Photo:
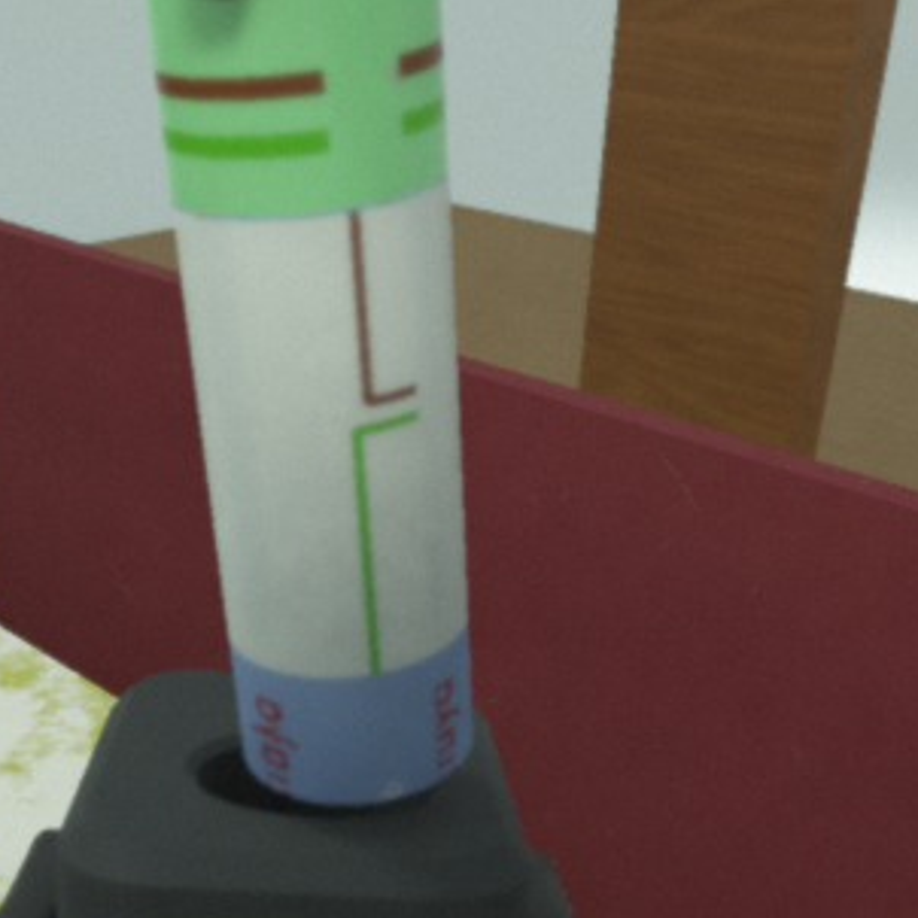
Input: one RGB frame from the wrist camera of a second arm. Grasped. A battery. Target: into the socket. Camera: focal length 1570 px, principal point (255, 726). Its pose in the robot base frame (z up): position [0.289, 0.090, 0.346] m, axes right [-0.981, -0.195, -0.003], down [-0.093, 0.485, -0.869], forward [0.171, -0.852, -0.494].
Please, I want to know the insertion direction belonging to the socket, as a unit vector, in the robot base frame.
[0.00, 0.20, -0.98]

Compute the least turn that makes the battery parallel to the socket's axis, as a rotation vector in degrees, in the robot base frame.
[14, -5, -1]

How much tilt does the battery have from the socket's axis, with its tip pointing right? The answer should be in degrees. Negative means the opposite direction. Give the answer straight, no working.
7

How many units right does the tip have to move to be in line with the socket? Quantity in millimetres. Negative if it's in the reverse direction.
-3.3

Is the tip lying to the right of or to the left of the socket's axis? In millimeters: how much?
3.3 mm right

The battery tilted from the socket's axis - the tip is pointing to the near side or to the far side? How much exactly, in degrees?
14° to the far side

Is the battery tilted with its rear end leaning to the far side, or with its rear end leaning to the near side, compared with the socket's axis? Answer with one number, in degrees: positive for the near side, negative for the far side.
14

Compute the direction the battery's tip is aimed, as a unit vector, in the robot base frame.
[-0.10, -0.05, -0.99]

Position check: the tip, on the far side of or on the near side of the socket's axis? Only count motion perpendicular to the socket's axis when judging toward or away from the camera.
Near side

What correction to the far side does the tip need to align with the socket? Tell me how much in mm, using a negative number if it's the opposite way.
4.9
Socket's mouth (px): (315, 769)
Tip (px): (358, 743)
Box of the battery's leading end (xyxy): [245, 685, 472, 808]
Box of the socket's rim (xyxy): [195, 730, 436, 814]
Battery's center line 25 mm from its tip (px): (332, 450)
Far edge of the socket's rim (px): (319, 731)
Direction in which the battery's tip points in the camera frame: [0.11, 0.85, 0.52]
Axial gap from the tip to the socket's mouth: 4.2 mm
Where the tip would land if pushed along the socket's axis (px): (355, 792)
